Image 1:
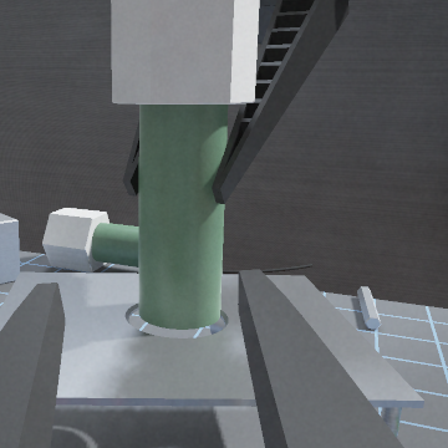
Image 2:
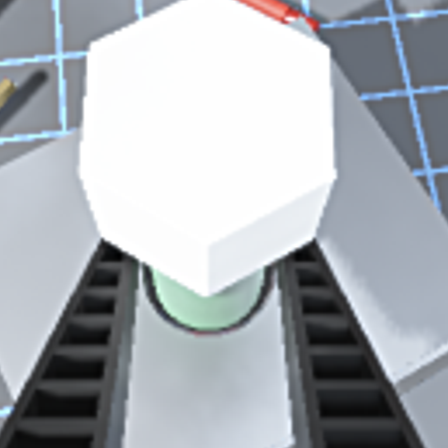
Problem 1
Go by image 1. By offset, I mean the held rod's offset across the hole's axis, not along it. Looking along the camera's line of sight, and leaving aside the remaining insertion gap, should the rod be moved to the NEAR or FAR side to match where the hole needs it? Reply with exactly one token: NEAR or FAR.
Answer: NEAR
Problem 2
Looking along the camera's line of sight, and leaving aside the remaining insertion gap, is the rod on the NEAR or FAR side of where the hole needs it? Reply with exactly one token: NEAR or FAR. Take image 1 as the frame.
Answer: FAR
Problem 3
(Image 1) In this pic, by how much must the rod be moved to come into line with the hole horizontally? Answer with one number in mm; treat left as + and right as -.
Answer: +0.9 mm
